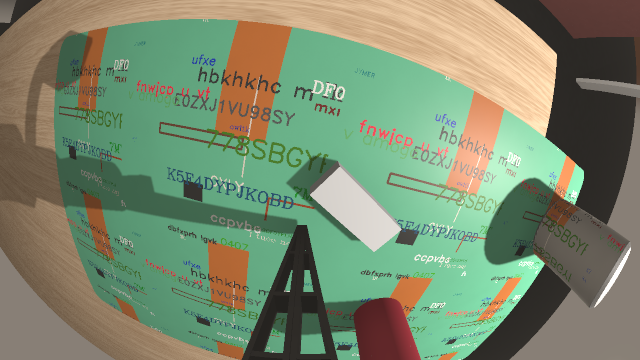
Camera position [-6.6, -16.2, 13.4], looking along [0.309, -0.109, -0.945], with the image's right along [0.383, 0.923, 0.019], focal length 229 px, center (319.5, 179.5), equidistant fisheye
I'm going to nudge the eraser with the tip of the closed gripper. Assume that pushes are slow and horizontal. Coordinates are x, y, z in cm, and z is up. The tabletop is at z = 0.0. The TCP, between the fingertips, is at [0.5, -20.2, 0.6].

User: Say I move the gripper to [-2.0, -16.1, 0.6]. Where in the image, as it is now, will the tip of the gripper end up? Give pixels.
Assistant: [348, 175]

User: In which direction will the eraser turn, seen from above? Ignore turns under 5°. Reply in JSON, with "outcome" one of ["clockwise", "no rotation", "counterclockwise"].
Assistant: {"outcome": "clockwise"}

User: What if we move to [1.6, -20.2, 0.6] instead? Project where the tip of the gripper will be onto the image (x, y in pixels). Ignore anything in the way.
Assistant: [309, 245]

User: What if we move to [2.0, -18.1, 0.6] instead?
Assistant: [340, 239]

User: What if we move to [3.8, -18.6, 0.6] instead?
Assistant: [341, 260]
